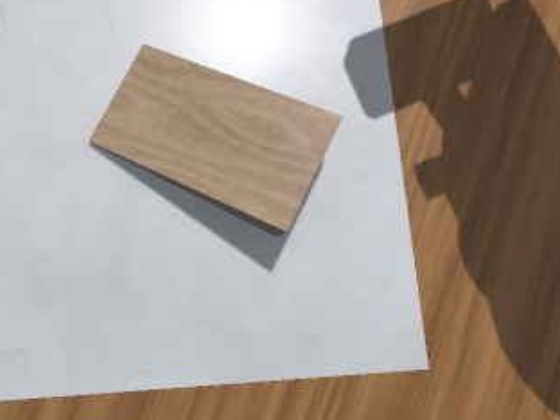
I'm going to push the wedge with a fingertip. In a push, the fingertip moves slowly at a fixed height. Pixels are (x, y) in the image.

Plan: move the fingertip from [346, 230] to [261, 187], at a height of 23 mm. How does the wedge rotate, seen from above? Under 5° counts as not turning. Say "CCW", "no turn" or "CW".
CW

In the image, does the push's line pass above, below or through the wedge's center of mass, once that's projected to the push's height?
Below it

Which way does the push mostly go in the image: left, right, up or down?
left
